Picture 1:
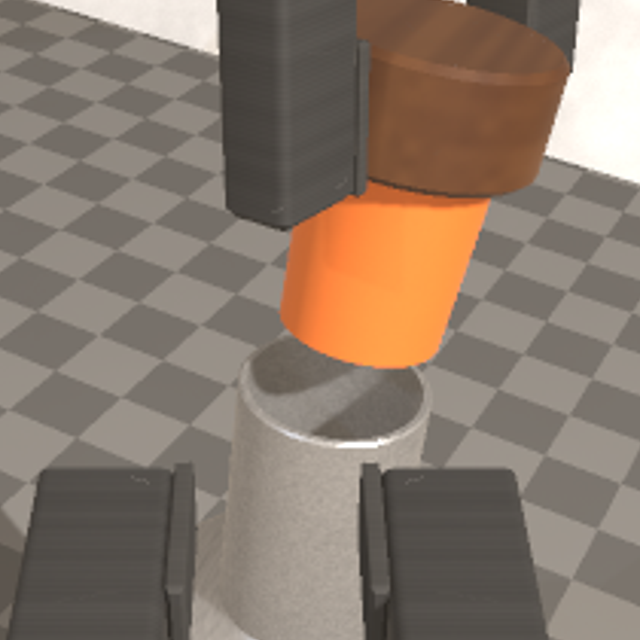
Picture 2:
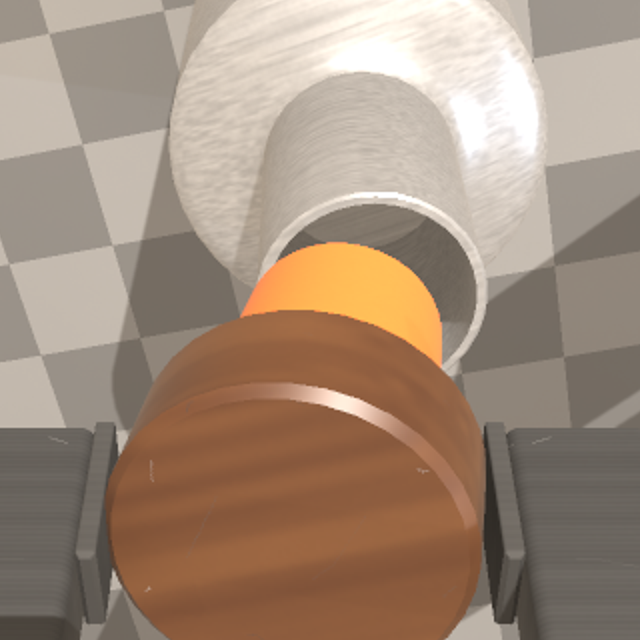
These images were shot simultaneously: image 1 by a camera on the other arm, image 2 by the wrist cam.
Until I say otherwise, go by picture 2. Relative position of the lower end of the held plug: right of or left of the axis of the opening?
left
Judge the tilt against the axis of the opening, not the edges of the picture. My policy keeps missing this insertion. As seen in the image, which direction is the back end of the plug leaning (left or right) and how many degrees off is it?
Left, 8 degrees
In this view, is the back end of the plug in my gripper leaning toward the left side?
Yes
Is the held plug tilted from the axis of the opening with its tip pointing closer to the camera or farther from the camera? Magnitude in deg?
1 degree farther
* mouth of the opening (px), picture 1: (335, 384)
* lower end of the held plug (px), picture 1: (359, 325)
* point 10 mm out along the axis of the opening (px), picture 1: (344, 326)
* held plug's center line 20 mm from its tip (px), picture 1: (393, 192)
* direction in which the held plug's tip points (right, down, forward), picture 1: [-0.19, 0.81, 0.55]
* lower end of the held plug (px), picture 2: (342, 334)
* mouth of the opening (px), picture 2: (371, 301)
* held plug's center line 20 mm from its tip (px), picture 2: (319, 426)
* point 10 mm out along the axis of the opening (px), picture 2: (375, 342)
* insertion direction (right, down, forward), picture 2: [0.00, -0.57, 0.82]
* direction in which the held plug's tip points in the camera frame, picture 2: [0.14, -0.55, 0.82]
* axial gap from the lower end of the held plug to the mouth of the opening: 8.4 mm
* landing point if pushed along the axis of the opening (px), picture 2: (340, 300)
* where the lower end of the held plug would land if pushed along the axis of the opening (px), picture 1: (351, 374)
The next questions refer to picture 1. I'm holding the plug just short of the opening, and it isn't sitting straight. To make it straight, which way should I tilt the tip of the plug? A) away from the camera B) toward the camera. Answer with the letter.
A
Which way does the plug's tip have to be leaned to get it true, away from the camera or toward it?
Away
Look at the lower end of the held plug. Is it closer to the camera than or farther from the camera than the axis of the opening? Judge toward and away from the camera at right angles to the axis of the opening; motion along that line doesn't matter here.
farther
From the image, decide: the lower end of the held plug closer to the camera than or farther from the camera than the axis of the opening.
farther
